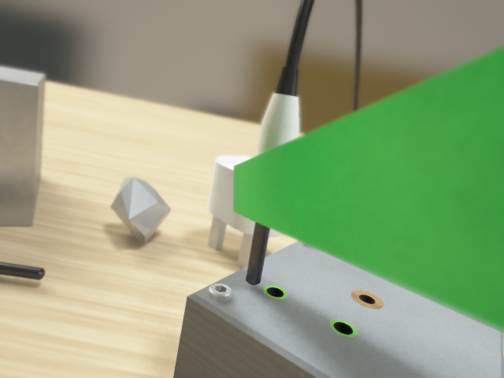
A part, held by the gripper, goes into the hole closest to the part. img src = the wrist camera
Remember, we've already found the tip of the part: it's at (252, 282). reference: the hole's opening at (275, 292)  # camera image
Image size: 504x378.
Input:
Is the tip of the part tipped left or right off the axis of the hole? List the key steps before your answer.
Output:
Tip at (252, 282)
30 mm back along its center line: (272, 171)
If it were straight, that would be at (276, 172)
The difference has a component of 4.7 px left
At about 4.15 px/mm, that's 4.7 / 4.15 = 1.1 mm
Its tail end leans asin(1.1 / 30) = 2° that way, so its tip points right
Answer: Right
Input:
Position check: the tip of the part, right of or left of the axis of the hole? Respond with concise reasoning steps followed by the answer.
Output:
Tip at (252, 282), hole at (275, 292)
Gap along the axis ≈ 1.4 mm
Pushed straight in, it lands at (251, 287)
Its miss has a component of 24.1 px left
Scale that way ≈ 3.82 px/mm
Offset = 24.1 / 3.82 = 6.3 mm
Answer: Left
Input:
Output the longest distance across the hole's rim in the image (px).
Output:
18 px
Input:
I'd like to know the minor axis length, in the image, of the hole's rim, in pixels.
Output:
9 px
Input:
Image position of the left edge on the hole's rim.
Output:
(266, 290)
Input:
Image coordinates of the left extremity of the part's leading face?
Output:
(247, 281)
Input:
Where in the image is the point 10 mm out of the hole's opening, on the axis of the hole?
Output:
(283, 258)
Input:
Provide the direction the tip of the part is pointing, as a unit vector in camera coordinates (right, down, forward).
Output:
[-0.16, 0.96, 0.25]
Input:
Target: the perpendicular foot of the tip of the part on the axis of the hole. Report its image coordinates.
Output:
(276, 287)
